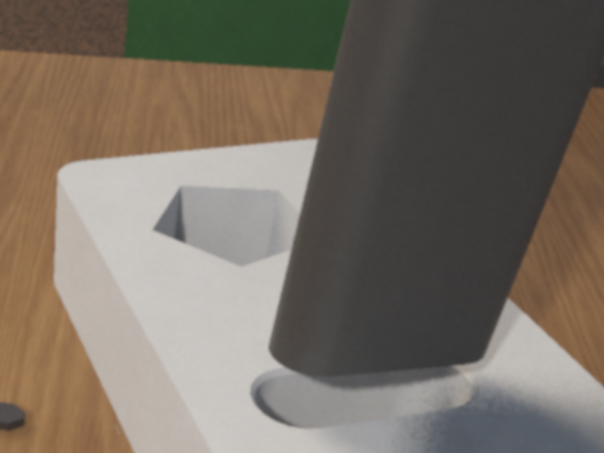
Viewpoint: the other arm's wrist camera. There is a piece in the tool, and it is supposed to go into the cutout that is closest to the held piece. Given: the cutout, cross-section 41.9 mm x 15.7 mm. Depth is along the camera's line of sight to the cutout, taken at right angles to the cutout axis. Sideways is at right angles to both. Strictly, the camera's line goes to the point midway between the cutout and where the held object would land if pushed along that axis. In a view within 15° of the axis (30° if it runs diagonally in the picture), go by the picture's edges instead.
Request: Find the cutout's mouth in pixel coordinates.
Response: (365, 387)
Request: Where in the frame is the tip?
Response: (377, 348)
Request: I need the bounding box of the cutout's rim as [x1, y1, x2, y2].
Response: [256, 353, 472, 425]
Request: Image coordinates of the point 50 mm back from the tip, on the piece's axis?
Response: (471, 55)
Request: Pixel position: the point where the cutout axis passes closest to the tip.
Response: (377, 347)
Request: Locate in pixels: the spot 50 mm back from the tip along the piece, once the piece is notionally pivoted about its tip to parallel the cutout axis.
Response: (464, 63)
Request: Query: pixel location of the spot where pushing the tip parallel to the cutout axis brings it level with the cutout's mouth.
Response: (365, 387)
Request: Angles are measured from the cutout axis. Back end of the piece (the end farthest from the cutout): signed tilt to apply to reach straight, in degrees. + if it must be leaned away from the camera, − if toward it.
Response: -5°
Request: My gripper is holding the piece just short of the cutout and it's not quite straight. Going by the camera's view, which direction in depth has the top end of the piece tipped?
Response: Away from the camera
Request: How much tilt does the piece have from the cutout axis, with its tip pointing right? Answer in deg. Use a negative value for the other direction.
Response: -1
